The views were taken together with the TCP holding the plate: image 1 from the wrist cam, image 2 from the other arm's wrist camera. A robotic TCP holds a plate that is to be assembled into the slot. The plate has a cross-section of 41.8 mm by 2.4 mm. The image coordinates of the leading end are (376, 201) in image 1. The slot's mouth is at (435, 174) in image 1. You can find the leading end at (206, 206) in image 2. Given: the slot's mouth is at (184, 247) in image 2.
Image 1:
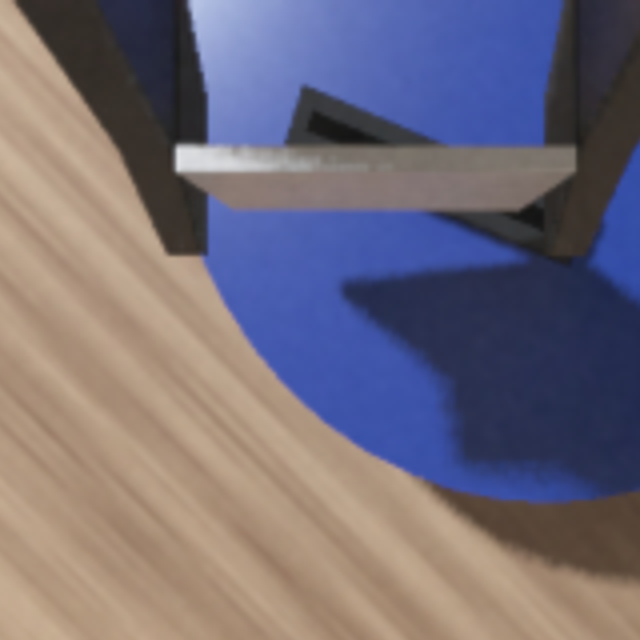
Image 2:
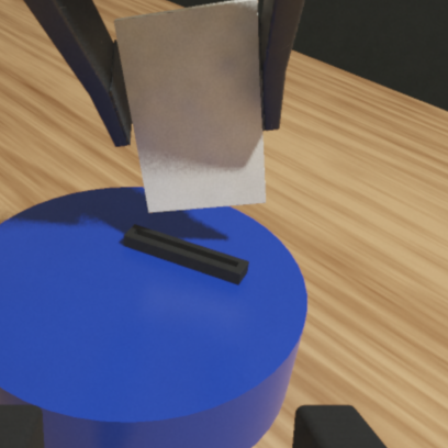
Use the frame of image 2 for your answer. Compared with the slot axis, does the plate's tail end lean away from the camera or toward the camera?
away

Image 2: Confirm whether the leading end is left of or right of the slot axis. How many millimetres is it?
right, 6.6 mm

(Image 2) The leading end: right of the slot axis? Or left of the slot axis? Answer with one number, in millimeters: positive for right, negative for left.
6.6

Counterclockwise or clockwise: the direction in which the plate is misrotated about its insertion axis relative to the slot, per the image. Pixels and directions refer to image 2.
counterclockwise

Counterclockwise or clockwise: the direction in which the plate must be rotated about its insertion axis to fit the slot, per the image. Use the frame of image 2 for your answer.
clockwise

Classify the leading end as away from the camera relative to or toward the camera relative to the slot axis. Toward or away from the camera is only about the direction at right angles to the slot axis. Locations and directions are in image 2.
away

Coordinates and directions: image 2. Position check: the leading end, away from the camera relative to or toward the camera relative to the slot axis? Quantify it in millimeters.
away, 5.2 mm
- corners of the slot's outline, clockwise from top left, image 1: (312, 109), (565, 217), (557, 238), (305, 130)
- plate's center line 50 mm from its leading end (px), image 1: (376, 170)
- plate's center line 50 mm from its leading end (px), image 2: (189, 60)
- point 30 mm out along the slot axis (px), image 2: (189, 174)
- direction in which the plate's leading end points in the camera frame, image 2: [0.17, 0.74, 0.65]
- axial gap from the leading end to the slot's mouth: 14.8 mm
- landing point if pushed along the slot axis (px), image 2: (203, 240)
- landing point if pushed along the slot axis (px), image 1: (393, 214)

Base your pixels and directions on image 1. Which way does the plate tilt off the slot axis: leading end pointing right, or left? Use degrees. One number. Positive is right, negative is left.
-10

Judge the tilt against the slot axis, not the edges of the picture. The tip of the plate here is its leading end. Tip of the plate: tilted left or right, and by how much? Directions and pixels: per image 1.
Left by 10°

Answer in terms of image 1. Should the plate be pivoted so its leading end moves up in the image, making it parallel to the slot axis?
no

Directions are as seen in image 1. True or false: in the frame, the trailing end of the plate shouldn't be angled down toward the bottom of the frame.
True
